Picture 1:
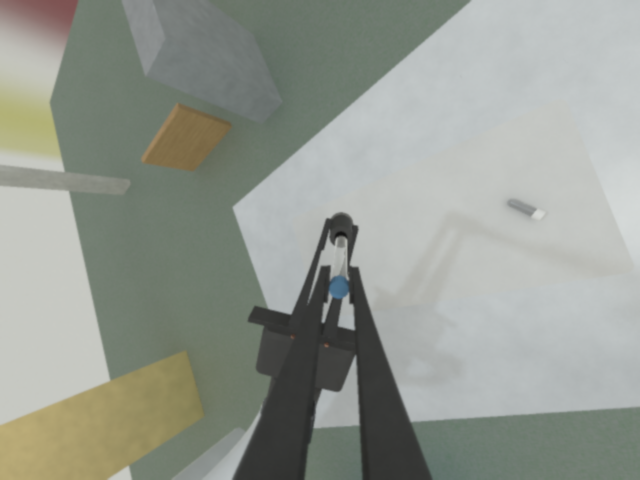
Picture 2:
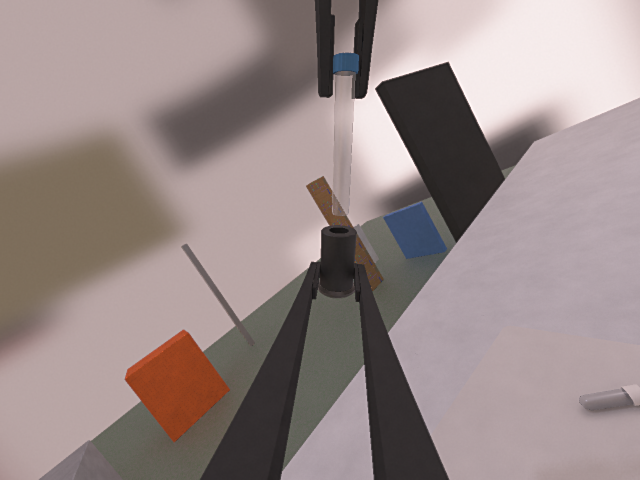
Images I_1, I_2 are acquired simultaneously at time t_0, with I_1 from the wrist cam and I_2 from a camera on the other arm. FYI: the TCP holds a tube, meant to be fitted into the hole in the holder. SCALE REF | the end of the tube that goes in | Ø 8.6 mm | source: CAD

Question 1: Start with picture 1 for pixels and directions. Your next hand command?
It's lined up and straight, so push it straight in.
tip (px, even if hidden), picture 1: (341, 241)
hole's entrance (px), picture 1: (340, 237)
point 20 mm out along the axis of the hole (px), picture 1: (340, 247)
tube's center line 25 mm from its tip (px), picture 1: (340, 255)
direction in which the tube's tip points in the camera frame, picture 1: [0.09, -0.37, 0.92]
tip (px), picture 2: (340, 213)
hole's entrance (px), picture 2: (338, 230)
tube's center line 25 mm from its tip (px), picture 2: (342, 163)
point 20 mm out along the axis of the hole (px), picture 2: (340, 192)
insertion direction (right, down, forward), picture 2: [-0.02, 0.93, 0.36]
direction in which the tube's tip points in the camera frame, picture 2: [-0.01, 0.93, 0.36]
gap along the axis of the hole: 9 mm
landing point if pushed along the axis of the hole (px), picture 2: (339, 230)
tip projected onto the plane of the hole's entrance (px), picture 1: (341, 237)
